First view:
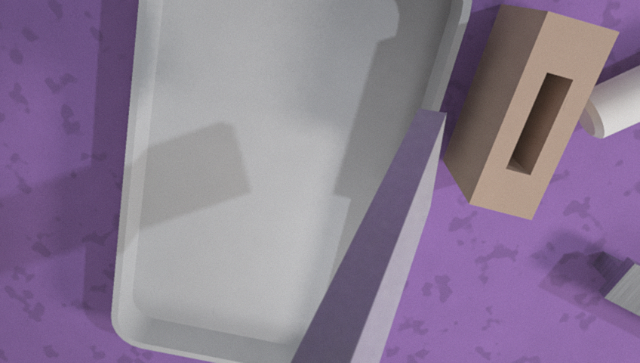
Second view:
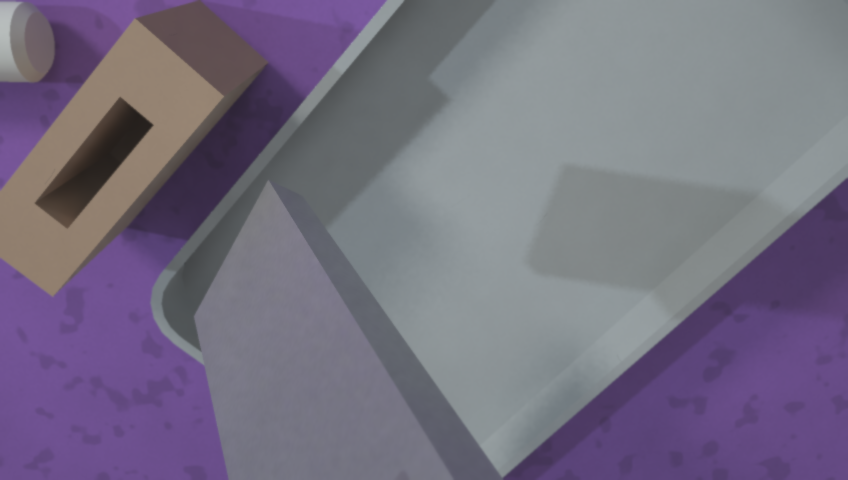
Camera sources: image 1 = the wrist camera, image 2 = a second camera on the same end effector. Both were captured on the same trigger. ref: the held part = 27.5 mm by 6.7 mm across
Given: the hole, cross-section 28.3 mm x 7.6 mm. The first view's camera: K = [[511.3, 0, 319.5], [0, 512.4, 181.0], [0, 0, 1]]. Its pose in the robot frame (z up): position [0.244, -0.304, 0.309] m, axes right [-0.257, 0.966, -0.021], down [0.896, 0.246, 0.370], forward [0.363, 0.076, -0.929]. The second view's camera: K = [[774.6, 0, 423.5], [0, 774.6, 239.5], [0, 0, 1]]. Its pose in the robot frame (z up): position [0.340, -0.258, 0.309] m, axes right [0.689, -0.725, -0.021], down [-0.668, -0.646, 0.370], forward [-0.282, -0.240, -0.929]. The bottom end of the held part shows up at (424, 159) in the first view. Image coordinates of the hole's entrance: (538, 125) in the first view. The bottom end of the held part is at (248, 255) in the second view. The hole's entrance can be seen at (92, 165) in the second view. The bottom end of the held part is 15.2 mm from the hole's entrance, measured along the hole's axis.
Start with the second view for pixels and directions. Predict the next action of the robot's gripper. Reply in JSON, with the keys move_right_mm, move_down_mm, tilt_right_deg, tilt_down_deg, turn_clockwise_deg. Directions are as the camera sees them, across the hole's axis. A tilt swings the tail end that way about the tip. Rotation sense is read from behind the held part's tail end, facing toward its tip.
{"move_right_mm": -31.7, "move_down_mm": -11.8, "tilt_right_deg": -22, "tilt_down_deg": 0, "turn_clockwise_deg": 11}
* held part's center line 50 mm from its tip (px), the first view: (372, 292)
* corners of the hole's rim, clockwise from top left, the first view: (546, 72), (573, 79), (530, 175), (505, 168)
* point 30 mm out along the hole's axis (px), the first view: (589, 162)
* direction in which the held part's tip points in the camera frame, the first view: [0.35, -0.50, 0.79]
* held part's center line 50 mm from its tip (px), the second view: (313, 413)
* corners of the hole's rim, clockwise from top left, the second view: (120, 96), (153, 125), (67, 229), (34, 203)
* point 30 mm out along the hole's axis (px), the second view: (9, 220)
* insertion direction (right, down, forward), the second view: [0.02, -0.37, 0.93]
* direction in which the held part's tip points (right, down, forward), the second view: [-0.35, -0.35, 0.87]
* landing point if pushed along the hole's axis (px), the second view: (266, 225)
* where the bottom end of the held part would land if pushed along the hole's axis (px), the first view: (415, 142)
